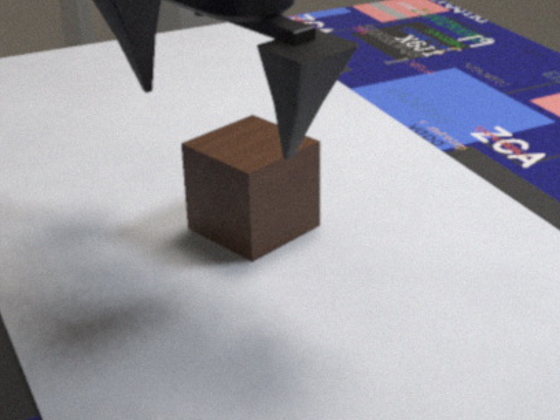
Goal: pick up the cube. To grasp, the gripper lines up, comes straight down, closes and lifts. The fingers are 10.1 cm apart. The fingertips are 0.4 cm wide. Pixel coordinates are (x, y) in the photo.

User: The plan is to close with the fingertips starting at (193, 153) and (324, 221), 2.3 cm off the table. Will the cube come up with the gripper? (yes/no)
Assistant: yes
